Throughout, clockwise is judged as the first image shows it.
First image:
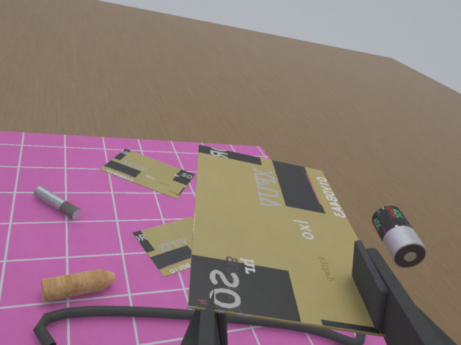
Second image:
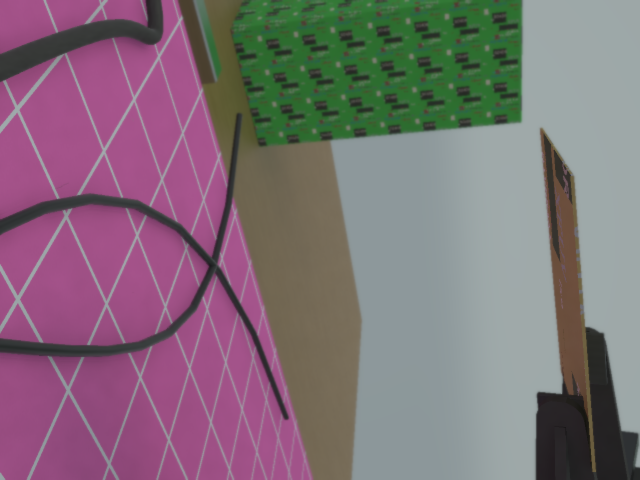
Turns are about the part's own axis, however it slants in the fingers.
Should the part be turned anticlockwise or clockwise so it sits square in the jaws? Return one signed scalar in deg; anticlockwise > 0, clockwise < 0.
19
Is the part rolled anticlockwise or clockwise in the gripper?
Clockwise
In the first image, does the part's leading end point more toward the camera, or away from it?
Away
